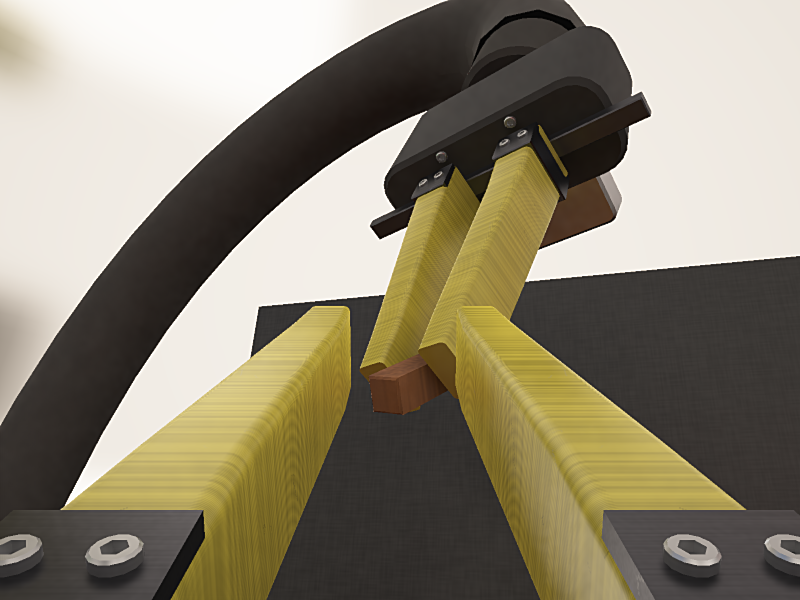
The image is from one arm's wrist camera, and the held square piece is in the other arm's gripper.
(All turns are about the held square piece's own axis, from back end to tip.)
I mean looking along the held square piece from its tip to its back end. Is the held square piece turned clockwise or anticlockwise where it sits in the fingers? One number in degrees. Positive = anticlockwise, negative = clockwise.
-15
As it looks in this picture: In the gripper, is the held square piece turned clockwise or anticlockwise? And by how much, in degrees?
clockwise, 15°
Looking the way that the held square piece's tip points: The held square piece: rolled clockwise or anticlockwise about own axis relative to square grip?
anticlockwise
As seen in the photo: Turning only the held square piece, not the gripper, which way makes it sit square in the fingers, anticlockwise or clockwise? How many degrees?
anticlockwise, 15°
